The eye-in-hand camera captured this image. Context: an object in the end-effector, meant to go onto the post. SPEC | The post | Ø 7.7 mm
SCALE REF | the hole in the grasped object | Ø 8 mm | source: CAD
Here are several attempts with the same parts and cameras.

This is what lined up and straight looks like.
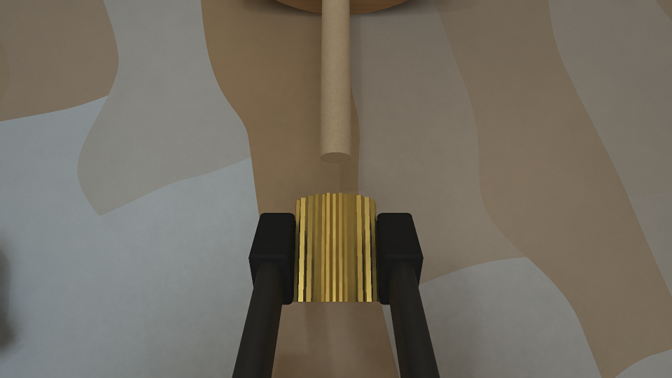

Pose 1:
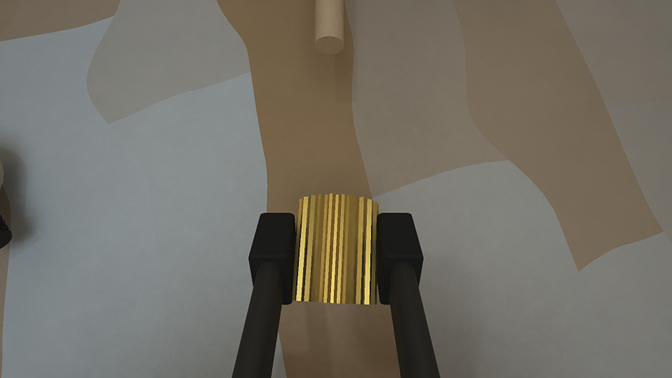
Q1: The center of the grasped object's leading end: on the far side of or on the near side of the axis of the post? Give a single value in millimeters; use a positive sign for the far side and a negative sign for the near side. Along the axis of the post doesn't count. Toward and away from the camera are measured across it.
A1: 0.2

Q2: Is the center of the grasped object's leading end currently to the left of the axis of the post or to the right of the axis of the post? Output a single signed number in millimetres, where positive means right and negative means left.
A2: 2.4

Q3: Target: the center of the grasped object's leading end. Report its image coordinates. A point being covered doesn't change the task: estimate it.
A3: [338, 203]

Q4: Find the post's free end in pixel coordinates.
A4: [329, 45]

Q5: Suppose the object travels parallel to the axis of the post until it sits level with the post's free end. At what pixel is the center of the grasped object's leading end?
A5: [338, 46]

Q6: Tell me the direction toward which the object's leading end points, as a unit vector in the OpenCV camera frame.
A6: [0.05, -0.96, 0.26]

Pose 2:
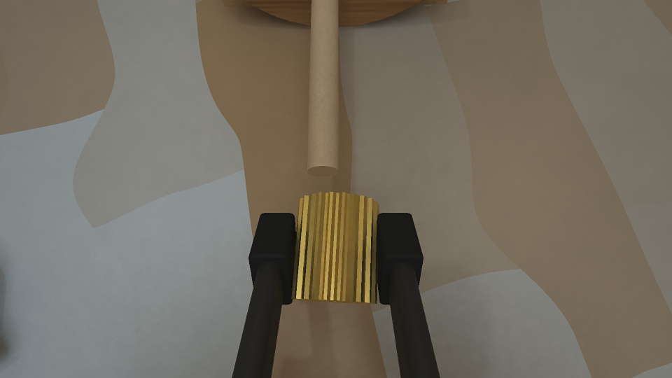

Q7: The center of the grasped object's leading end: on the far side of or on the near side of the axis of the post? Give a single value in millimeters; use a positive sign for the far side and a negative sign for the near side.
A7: -0.8

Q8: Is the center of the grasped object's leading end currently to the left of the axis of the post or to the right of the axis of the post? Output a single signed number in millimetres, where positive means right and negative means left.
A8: 3.8

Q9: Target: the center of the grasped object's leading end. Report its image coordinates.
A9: [338, 203]

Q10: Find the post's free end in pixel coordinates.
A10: [322, 171]

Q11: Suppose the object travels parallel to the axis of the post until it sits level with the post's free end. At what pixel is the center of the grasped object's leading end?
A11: [338, 170]

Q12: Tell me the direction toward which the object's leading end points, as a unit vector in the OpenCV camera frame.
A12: [0.05, -0.95, 0.31]

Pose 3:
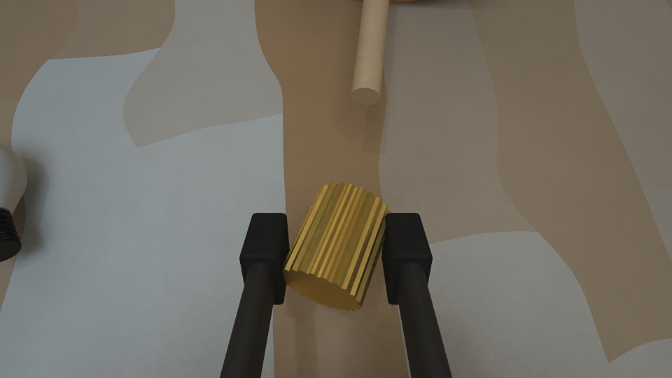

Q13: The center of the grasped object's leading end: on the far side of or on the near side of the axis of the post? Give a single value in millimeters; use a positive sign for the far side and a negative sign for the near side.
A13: 2.2

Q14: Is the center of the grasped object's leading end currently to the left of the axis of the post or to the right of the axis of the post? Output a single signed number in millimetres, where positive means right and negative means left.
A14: 0.3

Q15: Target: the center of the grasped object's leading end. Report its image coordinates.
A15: [354, 206]

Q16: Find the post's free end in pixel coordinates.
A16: [365, 96]

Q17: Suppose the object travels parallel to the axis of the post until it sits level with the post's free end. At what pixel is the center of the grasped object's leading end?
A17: [365, 101]

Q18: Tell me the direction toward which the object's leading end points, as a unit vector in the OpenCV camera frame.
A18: [0.36, -0.78, 0.51]

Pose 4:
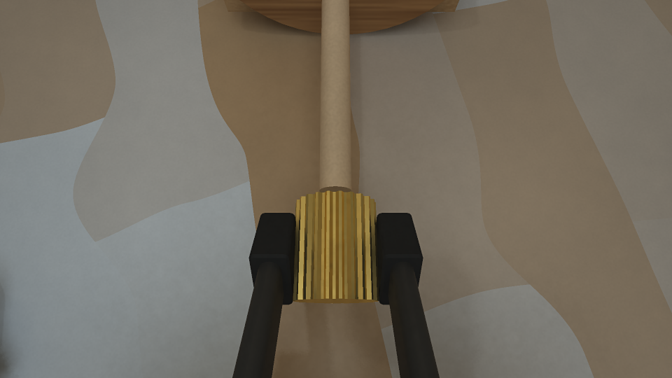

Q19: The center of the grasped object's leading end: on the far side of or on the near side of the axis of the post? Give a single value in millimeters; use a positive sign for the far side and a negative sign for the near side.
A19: 0.0

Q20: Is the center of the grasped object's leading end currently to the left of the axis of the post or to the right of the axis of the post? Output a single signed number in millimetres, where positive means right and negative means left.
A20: 0.1

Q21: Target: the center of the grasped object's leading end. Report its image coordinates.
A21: [335, 203]

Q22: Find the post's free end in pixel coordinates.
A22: [335, 191]

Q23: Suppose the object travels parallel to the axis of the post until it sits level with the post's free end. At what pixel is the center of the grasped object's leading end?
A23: [335, 191]

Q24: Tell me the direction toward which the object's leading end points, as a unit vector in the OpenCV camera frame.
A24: [0.00, -0.94, 0.33]
